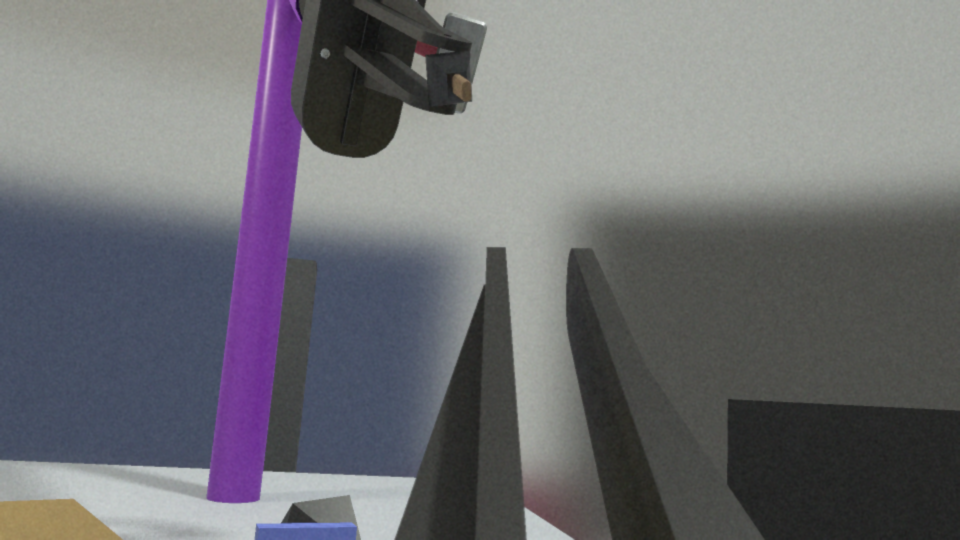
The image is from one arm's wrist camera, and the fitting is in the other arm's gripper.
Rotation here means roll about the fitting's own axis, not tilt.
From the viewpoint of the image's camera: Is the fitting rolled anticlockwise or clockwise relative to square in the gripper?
Anticlockwise
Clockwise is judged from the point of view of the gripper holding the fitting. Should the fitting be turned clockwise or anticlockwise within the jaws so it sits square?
Anticlockwise
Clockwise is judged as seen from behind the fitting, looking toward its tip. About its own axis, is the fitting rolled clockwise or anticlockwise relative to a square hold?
Clockwise
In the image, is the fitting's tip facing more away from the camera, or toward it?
Toward
